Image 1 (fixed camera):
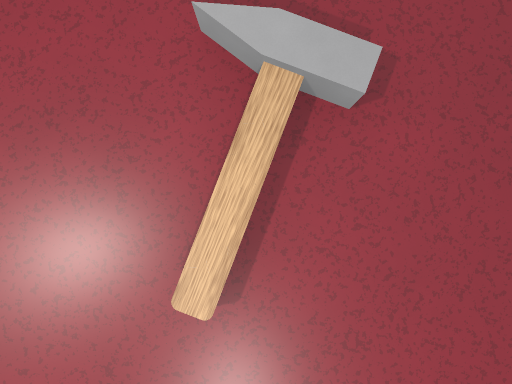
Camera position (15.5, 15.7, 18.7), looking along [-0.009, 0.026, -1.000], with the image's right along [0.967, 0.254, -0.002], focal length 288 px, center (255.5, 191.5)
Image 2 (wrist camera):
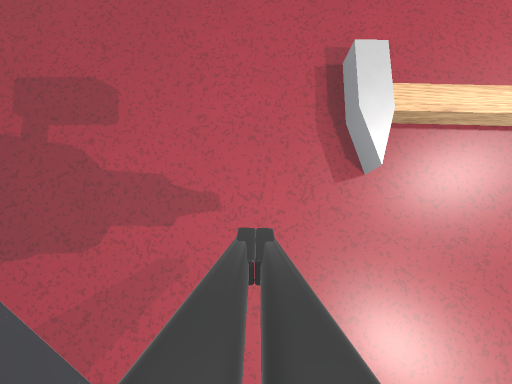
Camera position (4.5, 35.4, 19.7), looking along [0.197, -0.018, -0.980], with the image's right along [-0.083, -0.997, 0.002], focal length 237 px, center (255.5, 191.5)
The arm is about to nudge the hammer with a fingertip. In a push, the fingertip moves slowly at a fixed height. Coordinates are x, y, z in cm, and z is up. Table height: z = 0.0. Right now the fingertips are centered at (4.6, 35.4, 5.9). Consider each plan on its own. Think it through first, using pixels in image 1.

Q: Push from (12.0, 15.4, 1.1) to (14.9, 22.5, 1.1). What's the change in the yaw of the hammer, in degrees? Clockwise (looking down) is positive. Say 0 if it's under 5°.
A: Center of mass: (291, 66)
Path: (199, 190) to (275, 91)
The line of the push goes through the center of mass.
The fingertip meets that side 74° from head-on, so it slides along it, and the force ends up right of the center of mass.
That turns it counterclockwise.
Answer: -22

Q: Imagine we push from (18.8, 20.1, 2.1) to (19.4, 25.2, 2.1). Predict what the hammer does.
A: Center of mass: (291, 66)
Path: (330, 141) to (361, 58)
Looking along the push, its line passes 3.7 cm right of the center of mass.
Pushing on the right turns it counterclockwise.
Answer: It slides, and turns counterclockwise by about 30° (seen from above).

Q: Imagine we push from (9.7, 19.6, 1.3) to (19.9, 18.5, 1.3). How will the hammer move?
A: Center of mass: (291, 66)
Path: (180, 113) to (337, 173)
Looking along the push, its line passes 5.1 cm right of the center of mass.
Pushing on the right turns it counterclockwise.
Answer: It slides, and turns counterclockwise by about 55° (seen from above).
